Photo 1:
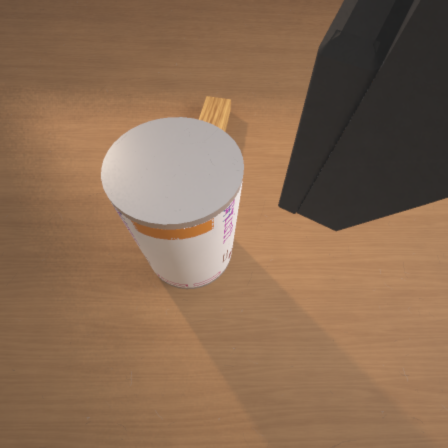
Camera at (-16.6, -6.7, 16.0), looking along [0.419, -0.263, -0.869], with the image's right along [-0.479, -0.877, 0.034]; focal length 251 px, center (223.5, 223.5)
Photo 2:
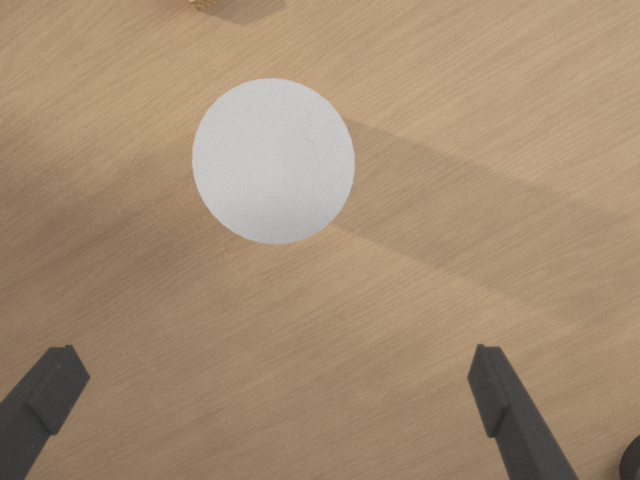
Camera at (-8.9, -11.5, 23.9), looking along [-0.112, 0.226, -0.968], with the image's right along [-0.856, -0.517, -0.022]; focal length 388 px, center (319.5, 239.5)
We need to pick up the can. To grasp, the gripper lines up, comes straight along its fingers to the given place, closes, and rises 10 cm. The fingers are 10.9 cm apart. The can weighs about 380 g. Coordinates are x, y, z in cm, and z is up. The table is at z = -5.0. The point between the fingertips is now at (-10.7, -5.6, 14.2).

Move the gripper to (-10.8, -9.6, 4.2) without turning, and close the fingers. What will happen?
A finger hits the can on the way in.

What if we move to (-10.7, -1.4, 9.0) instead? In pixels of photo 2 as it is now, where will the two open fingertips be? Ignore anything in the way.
(119, 366) and (370, 366)

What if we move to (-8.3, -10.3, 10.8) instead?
(133, 165) and (462, 161)

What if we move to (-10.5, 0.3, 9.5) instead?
(93, 399) and (344, 400)
